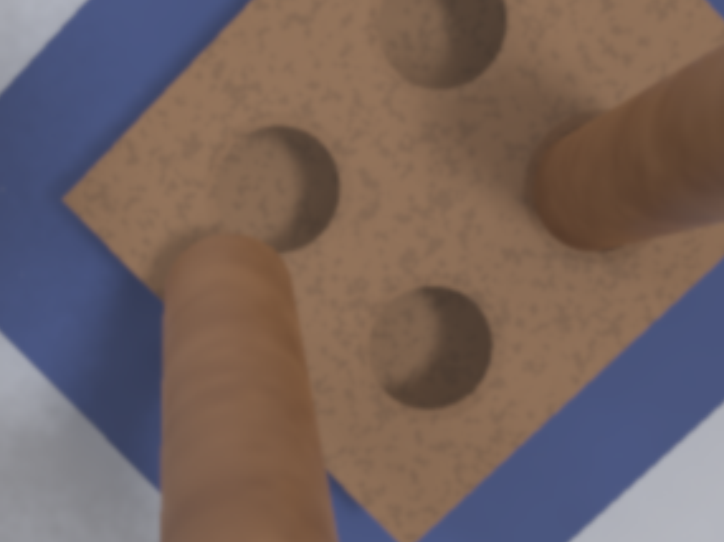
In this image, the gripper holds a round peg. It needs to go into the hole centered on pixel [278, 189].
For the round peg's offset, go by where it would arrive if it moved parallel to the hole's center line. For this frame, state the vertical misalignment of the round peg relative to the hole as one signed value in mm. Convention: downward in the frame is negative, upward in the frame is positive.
-15.0 mm

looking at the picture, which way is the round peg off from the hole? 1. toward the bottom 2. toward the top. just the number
1

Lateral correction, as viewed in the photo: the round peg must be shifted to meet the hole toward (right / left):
Right

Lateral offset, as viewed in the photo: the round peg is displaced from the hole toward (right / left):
Left

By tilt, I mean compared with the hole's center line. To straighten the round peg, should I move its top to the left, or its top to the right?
Top to the left

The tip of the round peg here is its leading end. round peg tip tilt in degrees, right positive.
-2

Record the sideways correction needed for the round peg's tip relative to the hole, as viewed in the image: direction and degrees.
Right, 2°

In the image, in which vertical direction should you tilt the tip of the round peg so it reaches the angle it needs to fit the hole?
Down

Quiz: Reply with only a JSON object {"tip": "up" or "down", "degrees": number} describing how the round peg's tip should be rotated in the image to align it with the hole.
{"tip": "down", "degrees": 27}
